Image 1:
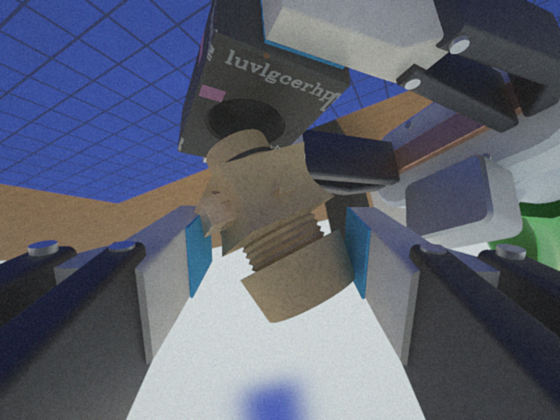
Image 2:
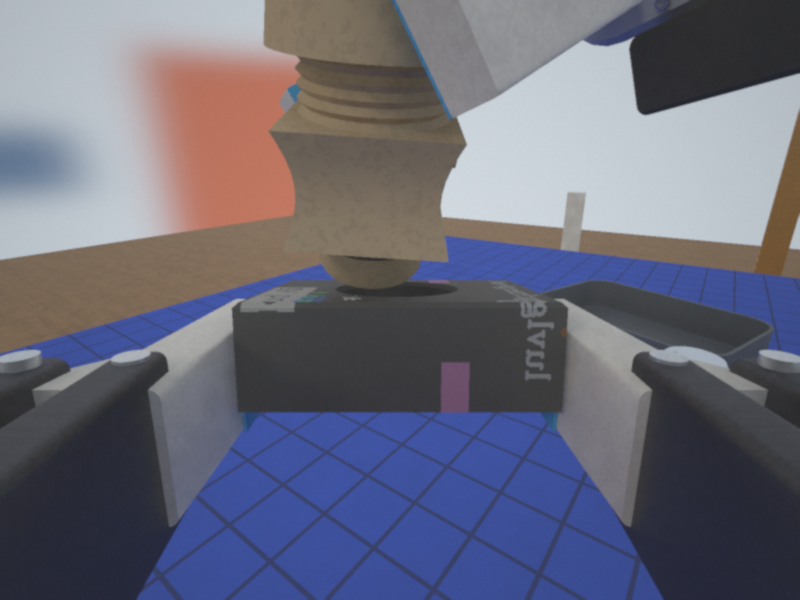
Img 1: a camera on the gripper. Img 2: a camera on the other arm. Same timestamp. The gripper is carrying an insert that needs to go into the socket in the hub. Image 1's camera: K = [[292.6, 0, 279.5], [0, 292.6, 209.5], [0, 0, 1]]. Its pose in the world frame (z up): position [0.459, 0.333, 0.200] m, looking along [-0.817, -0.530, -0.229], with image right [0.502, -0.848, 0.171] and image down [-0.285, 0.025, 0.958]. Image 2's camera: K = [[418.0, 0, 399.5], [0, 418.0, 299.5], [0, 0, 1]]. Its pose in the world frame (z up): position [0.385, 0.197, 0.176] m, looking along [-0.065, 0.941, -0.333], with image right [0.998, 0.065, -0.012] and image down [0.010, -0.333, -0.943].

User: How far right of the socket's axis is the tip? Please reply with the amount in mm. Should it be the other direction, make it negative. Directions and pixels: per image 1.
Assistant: -4

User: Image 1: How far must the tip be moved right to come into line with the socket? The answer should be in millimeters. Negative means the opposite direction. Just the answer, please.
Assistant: +4

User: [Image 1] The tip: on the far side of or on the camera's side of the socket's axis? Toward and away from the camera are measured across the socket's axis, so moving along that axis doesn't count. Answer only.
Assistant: far side

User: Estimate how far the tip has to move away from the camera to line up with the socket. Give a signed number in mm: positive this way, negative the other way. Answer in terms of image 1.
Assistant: -5

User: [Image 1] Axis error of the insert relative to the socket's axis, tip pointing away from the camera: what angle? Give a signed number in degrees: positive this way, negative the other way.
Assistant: -5

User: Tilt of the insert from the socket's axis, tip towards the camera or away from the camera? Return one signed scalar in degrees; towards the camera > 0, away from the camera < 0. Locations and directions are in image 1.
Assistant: +5

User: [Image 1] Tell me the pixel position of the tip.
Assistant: [234, 147]

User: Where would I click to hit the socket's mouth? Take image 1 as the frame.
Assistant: [245, 125]

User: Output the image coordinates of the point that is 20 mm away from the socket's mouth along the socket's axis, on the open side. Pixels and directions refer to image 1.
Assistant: [244, 177]

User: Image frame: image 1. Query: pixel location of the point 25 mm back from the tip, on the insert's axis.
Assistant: [266, 208]

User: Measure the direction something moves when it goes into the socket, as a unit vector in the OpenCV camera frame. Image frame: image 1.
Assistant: [-0.01, -0.95, 0.32]

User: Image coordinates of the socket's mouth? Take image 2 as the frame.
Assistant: [397, 288]

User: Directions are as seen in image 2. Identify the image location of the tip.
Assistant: [371, 261]

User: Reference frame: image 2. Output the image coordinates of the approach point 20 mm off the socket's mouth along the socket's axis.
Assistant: [396, 198]

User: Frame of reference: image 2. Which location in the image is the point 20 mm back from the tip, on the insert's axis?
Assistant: [373, 177]

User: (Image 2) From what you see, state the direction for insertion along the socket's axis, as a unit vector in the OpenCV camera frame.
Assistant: [0.00, 0.99, 0.15]

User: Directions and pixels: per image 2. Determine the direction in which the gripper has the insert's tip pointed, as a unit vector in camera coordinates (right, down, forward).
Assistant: [-0.06, 0.80, 0.60]

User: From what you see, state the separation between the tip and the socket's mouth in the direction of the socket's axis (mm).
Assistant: 6 mm

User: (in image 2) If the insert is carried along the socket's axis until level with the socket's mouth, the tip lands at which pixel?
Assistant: [371, 287]

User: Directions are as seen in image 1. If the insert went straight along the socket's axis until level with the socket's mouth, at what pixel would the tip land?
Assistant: [235, 133]

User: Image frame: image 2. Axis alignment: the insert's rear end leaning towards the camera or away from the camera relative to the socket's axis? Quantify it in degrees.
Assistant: towards, 28°

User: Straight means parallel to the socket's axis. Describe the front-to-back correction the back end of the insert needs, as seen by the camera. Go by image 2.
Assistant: Leaning away from the camera

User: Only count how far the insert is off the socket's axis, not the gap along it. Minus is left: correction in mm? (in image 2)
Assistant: 6 mm

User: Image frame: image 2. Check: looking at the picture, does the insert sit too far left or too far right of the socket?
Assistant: Too far left

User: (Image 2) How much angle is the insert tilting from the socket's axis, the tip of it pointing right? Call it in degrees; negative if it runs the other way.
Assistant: -3

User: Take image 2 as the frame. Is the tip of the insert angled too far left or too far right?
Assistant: Too far left
